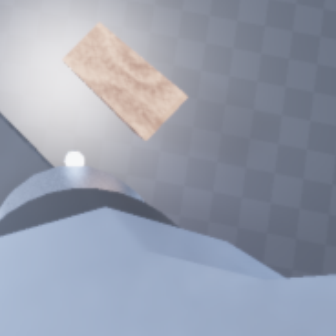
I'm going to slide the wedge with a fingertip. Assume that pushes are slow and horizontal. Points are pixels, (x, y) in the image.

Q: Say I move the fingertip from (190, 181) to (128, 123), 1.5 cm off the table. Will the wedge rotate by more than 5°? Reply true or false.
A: true
